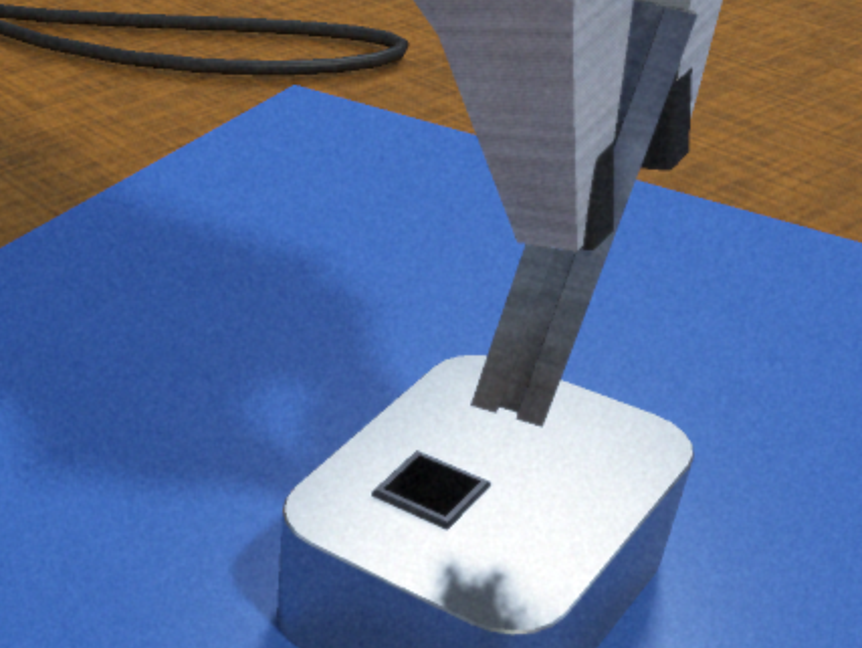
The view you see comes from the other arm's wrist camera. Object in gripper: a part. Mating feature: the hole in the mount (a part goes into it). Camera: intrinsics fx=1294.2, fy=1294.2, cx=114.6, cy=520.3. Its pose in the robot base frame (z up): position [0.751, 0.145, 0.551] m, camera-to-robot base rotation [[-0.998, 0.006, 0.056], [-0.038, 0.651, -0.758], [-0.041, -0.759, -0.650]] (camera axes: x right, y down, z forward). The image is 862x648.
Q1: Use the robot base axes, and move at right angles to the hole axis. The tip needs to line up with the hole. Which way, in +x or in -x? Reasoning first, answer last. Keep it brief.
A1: Move right ≈ -8.8 mm, along [-0.97, 0.26, 0.00]
Move away from the camera ≈ 3.2 mm, along [-0.26, -0.97, 0.00]
x: -8.8 × -0.97 + 3.2 × -0.26 = 7.7 mm
So: +x

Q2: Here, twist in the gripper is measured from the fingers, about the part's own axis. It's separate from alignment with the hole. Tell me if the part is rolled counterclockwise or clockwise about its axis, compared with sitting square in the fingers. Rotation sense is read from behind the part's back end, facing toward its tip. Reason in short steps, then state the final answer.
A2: Across its tip, its midline runs from (473, 394) to (545, 415)
Square in the fingers, that would run from (476, 391) to (542, 419)
So it's rolled about 18° counterclockwise
So: Counterclockwise

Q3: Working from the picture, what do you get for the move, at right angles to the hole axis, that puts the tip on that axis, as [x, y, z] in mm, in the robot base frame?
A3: [7.7, -5.4, 0.0]

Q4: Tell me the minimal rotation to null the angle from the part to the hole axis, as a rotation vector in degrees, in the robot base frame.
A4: [-13, 12, 0]

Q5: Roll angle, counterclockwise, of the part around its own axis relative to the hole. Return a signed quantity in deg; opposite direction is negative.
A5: +20

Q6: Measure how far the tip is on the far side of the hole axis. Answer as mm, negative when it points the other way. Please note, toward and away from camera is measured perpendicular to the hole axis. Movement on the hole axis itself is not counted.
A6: -3.2

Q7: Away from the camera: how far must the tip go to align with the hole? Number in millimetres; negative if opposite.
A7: +3.2

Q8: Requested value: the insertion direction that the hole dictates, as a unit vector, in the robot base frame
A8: [0.00, 0.00, -1.00]

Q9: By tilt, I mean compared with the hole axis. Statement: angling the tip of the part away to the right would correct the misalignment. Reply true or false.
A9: true

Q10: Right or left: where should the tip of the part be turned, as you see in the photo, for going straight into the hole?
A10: right

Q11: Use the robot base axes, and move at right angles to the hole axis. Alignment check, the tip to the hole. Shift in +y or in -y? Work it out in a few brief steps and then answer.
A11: Move right ≈ -8.8 mm, along [-0.97, 0.26, 0.00]
Move away from the camera ≈ 3.2 mm, along [-0.26, -0.97, 0.00]
y: -8.8 × 0.26 + 3.2 × -0.97 = -5.4 mm
So: -y

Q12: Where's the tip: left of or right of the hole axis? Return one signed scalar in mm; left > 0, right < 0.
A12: -8.8

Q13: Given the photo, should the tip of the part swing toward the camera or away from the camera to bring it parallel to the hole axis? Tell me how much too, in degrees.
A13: Away, 16 deg

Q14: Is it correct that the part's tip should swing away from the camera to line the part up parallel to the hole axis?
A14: Yes

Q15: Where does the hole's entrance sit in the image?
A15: (432, 484)

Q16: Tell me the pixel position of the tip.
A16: (509, 405)

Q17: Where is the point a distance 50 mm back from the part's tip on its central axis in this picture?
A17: (643, 30)

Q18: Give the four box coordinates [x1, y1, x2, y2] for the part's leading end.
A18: [469, 383, 547, 427]

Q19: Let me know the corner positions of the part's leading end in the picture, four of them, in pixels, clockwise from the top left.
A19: (477, 383), (547, 404), (542, 427), (469, 405)

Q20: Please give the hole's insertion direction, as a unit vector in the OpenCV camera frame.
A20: [0.04, 0.76, 0.65]

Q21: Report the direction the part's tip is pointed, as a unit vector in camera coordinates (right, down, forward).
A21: [-0.18, 0.87, 0.47]

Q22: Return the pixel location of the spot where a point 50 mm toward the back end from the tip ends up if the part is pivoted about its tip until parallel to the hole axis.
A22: (578, 46)

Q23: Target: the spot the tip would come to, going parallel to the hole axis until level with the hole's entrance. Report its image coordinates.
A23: (489, 507)

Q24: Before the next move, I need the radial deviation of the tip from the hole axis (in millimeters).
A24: 9.3 mm
